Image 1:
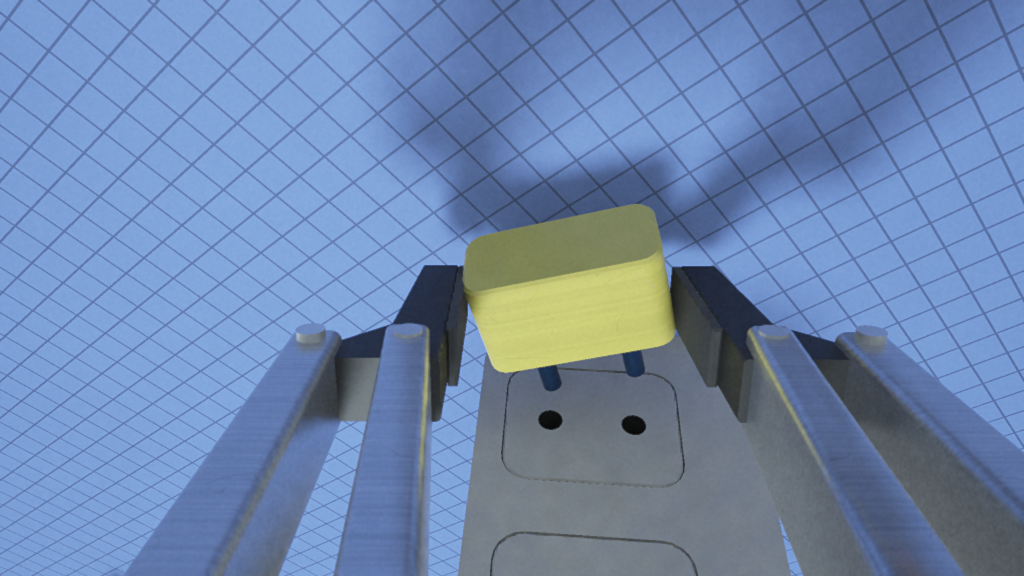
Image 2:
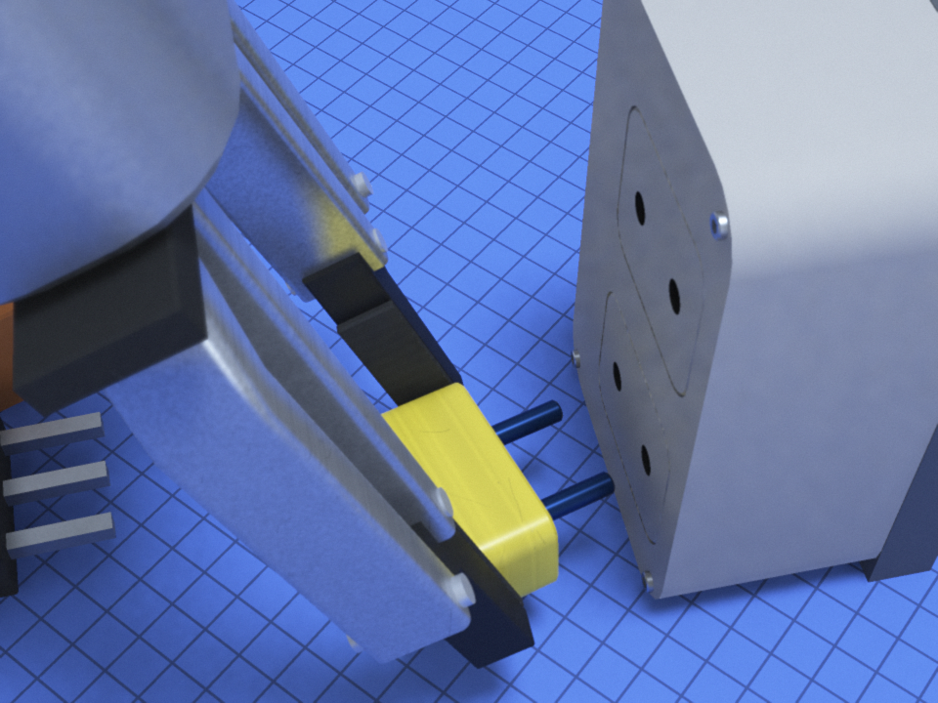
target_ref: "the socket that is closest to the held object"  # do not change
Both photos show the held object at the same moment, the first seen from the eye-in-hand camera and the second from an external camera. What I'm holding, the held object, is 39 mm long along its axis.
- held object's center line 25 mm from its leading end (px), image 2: (461, 498)
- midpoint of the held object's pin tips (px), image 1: (594, 378)
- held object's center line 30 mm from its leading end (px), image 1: (567, 279)
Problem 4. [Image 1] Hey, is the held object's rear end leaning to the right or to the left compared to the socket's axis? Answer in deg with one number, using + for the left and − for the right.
15.2
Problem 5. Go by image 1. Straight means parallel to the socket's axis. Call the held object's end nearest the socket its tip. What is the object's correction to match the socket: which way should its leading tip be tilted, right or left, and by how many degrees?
Left, 15.2 degrees
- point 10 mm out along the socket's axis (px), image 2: (577, 426)
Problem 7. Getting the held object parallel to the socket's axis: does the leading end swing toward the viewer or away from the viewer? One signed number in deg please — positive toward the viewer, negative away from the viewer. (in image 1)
0.0
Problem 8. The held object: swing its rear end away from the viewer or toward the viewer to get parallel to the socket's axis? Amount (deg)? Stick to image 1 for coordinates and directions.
0.0°
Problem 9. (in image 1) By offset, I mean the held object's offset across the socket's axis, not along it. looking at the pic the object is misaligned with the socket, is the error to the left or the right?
to the left
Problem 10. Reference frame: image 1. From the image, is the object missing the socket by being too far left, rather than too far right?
Yes
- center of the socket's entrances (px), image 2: (631, 417)
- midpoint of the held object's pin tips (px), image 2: (583, 444)
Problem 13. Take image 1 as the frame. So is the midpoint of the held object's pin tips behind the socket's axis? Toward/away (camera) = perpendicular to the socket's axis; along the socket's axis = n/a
yes
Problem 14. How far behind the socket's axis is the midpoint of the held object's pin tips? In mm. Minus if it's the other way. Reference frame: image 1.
5.8
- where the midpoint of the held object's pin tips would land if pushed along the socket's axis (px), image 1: (591, 402)
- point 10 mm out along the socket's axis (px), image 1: (595, 394)
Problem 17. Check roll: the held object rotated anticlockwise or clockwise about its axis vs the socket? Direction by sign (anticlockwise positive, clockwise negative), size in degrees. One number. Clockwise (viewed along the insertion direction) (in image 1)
3.9
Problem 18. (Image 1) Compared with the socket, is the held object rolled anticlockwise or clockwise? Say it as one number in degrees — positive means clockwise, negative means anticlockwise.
-3.9
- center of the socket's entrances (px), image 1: (591, 422)
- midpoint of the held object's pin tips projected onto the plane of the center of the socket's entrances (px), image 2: (628, 436)
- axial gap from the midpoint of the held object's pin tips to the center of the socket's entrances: 8.5 mm
